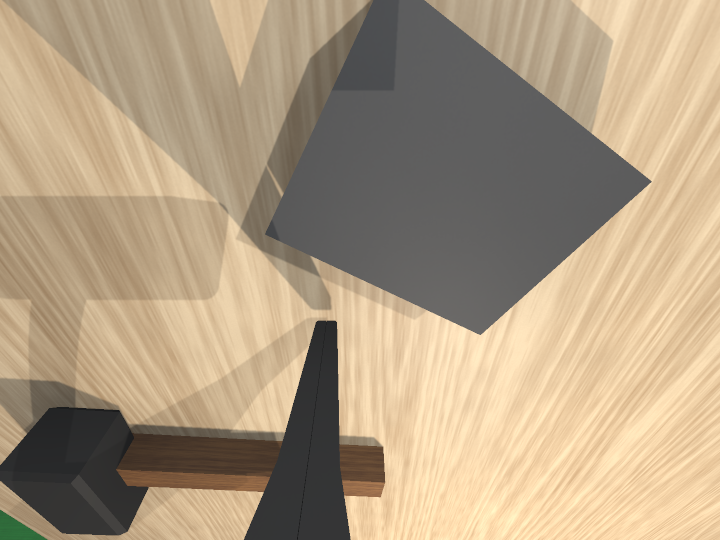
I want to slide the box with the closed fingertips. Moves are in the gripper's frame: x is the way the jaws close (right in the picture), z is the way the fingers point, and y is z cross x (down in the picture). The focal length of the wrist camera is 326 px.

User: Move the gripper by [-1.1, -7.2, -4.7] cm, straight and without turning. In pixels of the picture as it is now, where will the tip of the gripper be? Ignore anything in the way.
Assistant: [233, 232]

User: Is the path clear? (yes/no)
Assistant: yes

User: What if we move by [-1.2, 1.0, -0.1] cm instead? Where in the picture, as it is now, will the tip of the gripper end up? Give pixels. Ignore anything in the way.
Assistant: [302, 342]

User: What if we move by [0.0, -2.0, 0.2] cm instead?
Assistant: [324, 287]

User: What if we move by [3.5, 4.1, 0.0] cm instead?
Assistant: [398, 382]

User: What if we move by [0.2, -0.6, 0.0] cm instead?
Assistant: [331, 314]

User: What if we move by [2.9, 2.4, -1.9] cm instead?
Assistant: [391, 395]

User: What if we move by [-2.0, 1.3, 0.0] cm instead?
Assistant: [286, 344]
